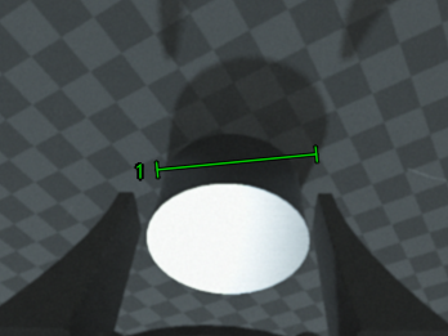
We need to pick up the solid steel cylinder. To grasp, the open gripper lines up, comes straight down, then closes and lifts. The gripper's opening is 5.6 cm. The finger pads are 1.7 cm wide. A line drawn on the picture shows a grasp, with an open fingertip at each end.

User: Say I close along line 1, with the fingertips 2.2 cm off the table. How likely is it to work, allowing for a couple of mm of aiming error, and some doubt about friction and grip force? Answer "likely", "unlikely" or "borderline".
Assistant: unlikely
